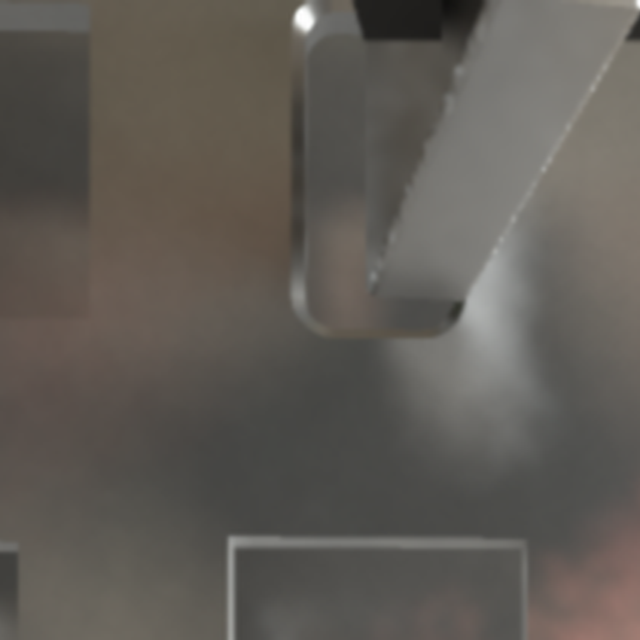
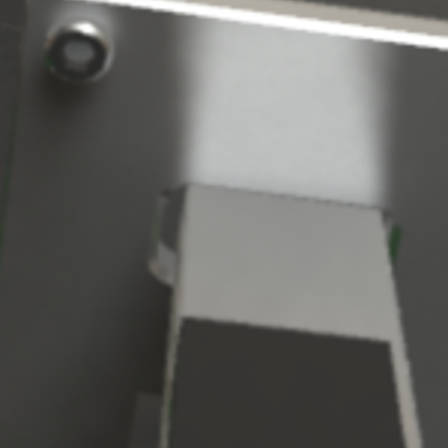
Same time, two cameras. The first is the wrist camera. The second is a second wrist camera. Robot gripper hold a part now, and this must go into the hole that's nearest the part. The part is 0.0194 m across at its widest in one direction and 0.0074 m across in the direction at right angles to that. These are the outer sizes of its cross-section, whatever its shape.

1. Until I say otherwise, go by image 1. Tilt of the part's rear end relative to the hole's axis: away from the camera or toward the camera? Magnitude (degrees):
away, 1°
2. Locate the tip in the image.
(416, 163)
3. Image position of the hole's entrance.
(378, 166)
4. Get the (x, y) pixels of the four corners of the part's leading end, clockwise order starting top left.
(364, 22), (468, 31), (468, 303), (364, 297)
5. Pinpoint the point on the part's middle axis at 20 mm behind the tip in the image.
(472, 26)
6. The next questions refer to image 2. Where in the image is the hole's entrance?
(274, 246)
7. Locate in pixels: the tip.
(278, 229)
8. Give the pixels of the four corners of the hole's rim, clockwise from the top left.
(168, 187), (396, 217), (376, 303), (154, 275)
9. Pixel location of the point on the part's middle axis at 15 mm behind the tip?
(282, 309)
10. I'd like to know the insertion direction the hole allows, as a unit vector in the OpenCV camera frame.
[0.00, -0.39, 0.92]
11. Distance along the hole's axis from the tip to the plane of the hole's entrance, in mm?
0.7 mm
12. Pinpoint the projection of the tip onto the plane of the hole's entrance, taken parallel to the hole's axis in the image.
(278, 224)
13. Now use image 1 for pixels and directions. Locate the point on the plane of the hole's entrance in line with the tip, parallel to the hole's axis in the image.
(416, 167)
